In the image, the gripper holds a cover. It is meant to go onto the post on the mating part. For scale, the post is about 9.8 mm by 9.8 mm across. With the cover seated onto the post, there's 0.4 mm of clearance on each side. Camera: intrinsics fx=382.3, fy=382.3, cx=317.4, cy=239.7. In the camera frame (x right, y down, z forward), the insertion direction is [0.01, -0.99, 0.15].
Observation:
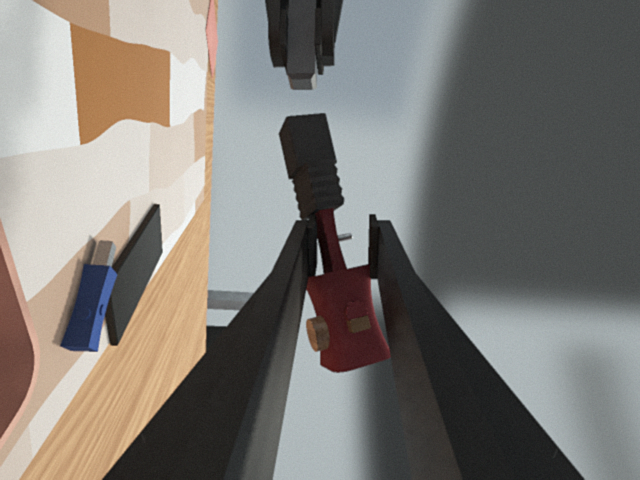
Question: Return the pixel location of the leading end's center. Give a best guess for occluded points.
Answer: (301, 123)
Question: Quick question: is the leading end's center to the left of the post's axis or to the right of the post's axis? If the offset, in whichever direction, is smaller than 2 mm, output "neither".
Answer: neither
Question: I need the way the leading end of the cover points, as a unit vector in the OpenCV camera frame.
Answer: [-0.22, -0.97, 0.09]
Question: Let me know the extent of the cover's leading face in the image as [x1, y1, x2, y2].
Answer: [277, 112, 326, 133]
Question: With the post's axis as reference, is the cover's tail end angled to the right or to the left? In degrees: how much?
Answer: 13° right
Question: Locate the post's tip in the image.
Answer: (302, 84)
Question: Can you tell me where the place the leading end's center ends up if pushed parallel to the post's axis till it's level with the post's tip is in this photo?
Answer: (302, 84)
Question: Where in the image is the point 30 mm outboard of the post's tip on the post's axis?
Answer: (300, 165)
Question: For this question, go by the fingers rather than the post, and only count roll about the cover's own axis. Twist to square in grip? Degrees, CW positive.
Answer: -21°
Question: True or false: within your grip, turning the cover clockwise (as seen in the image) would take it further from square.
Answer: True
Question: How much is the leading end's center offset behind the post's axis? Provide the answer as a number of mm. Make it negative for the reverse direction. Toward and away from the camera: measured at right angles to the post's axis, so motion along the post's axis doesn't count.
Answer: 0
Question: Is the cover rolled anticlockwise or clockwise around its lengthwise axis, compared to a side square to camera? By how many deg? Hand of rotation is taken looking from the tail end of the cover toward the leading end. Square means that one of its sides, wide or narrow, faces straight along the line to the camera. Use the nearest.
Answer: 20° clockwise
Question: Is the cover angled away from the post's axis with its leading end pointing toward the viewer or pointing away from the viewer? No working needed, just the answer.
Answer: toward
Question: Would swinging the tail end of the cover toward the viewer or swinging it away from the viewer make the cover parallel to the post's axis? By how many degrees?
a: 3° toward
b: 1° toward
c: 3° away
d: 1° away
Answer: a
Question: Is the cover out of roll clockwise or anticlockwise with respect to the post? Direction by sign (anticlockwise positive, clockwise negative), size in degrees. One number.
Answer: -20
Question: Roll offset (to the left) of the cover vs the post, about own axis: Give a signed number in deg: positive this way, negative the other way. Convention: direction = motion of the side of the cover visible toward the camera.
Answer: -20
